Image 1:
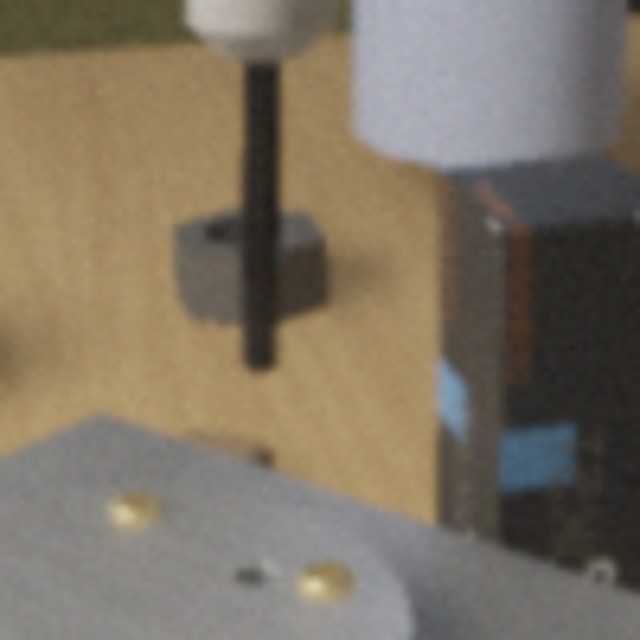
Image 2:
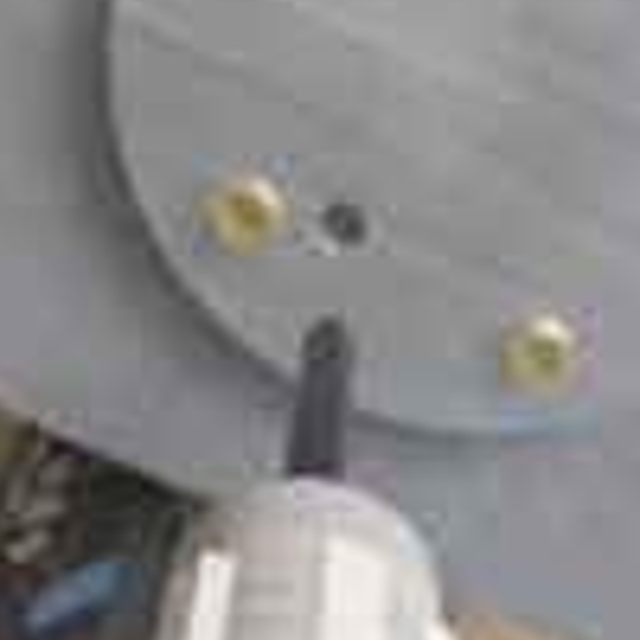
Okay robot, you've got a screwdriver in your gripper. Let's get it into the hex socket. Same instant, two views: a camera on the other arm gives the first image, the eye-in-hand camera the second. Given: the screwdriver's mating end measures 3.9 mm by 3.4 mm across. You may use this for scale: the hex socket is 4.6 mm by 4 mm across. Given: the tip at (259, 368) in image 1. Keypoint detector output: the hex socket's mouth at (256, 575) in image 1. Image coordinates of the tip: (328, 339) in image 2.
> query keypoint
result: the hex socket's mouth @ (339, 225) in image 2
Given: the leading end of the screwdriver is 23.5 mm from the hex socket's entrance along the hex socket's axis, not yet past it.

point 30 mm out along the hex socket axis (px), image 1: (248, 313)
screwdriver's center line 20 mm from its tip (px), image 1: (261, 179)
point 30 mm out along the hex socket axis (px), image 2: (336, 353)
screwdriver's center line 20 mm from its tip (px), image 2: (315, 465)
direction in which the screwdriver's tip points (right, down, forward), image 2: [-0.02, -0.48, 0.88]
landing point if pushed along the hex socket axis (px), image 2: (332, 241)
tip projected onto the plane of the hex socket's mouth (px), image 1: (265, 569)

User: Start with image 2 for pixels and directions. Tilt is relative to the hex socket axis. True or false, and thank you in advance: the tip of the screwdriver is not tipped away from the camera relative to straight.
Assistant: True

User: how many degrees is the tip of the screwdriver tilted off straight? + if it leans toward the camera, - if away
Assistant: +2°

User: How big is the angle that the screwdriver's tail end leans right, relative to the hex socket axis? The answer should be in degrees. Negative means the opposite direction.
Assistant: -1

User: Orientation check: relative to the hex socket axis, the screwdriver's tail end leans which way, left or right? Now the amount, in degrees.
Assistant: 1° left
